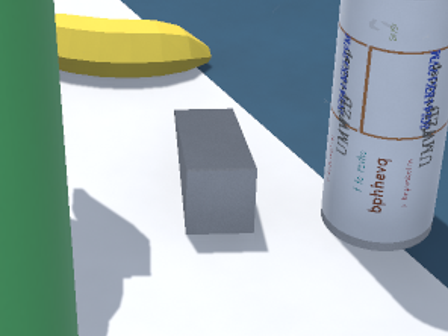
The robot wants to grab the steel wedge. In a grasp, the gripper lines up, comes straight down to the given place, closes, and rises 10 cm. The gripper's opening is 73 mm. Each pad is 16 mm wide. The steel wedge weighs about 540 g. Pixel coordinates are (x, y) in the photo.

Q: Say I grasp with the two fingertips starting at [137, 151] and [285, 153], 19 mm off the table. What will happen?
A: It's held firmly, and lifts cleanly.
